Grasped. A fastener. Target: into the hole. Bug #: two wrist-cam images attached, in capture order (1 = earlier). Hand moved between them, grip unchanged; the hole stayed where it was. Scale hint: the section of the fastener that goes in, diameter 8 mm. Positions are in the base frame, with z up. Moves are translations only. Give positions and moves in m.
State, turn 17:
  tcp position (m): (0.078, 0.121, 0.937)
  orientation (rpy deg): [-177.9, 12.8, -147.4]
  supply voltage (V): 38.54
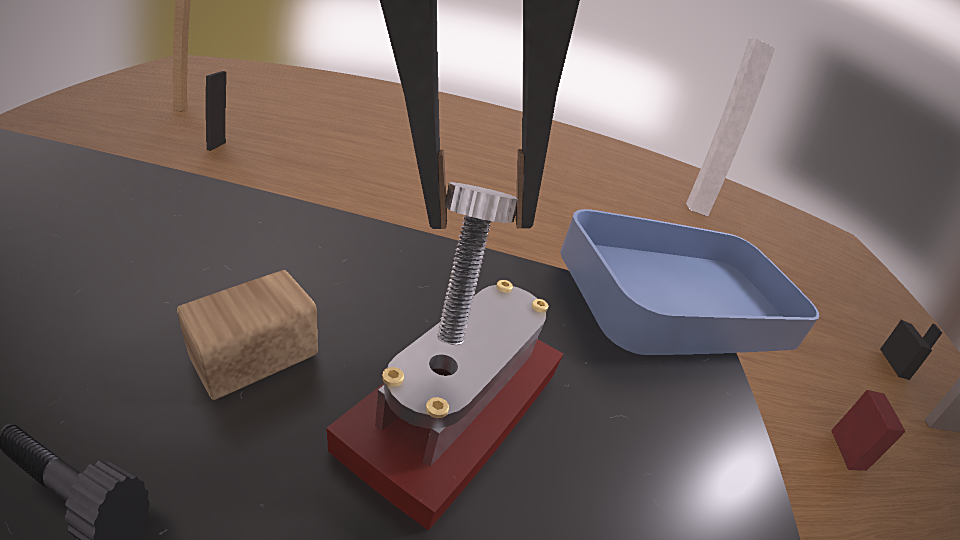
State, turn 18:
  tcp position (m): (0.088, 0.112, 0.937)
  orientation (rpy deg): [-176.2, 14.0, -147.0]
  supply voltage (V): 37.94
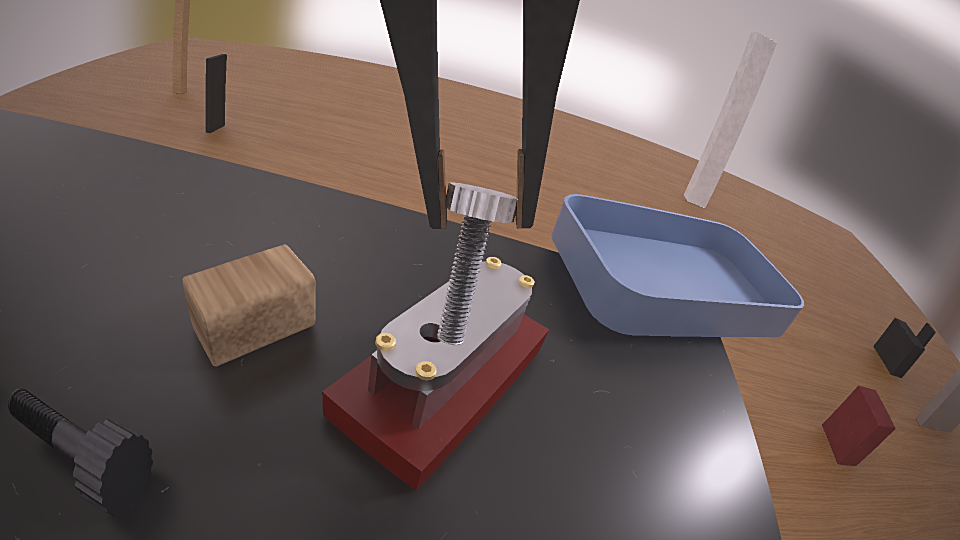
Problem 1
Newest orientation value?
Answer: [-176.2, 14.0, -147.0]
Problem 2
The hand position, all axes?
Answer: (0.088, 0.112, 0.937)
